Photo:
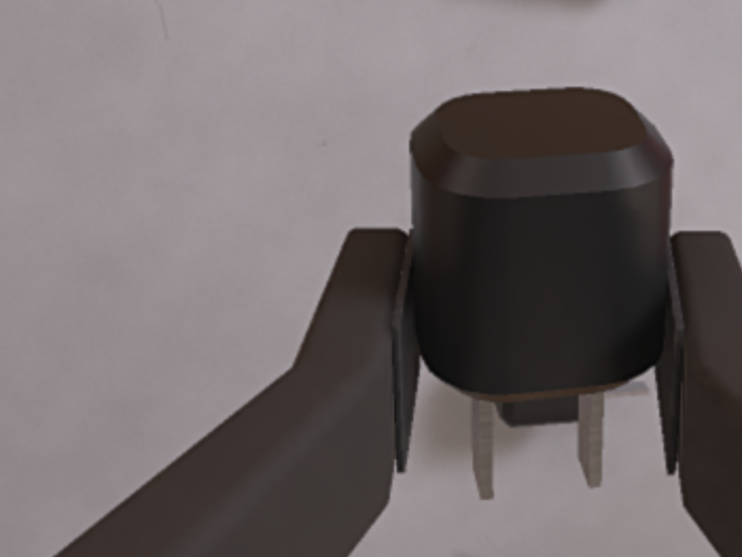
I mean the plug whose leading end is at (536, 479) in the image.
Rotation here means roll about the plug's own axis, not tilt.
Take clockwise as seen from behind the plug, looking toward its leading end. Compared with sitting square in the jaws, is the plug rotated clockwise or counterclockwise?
Counterclockwise
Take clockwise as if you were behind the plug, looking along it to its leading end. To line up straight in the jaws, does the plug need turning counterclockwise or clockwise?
Clockwise
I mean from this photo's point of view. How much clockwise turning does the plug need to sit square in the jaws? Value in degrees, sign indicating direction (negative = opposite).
11
